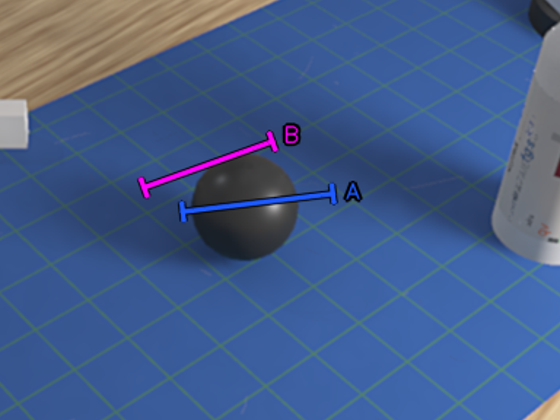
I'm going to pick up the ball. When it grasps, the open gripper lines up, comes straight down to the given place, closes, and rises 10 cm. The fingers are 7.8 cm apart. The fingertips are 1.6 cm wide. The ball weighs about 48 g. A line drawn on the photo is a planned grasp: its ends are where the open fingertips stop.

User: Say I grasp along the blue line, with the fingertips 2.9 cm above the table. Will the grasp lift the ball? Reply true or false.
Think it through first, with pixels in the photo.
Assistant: Open fingertips: (182, 211) and (332, 193)
Way in: clear.
The fingers overlap it by 2.5 cm from their tips.
Width at the pads: 5.2 cm
Once gripped, the pads press on it about 10° from head-on.
Weight: about 48 g
Center of mass: (244, 207), 0.0 cm horizontally from the middle of where it's gripped
The pads can hold that.
Answer: true
